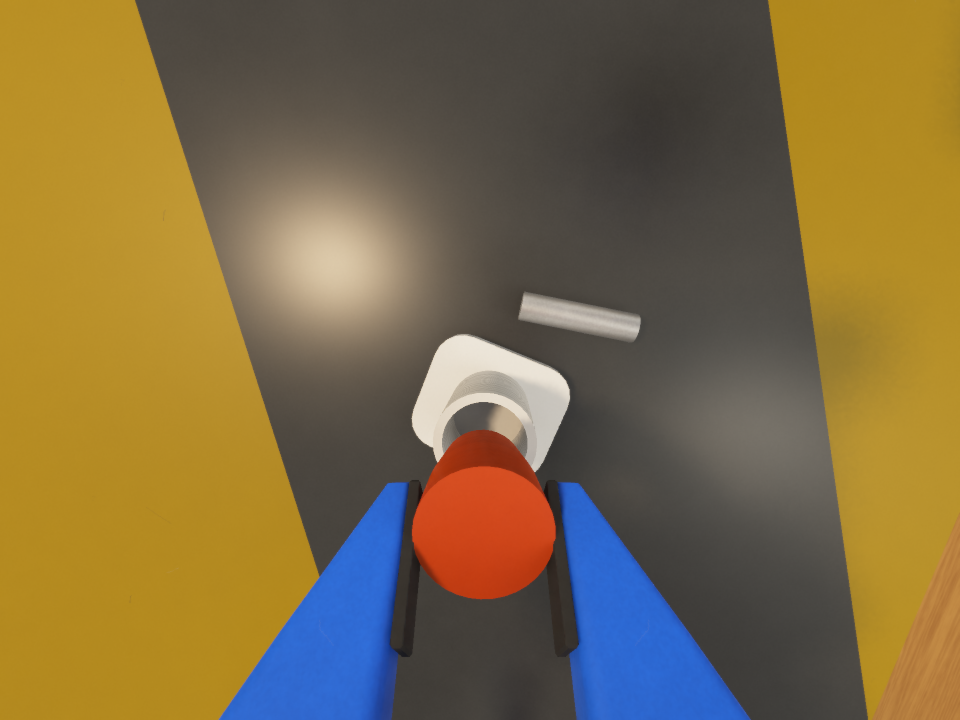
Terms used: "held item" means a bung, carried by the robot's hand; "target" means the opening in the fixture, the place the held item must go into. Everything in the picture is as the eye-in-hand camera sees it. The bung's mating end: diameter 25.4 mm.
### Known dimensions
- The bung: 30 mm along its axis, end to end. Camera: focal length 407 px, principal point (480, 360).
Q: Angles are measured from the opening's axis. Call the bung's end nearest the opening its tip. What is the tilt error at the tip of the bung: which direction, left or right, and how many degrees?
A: Left, 3°
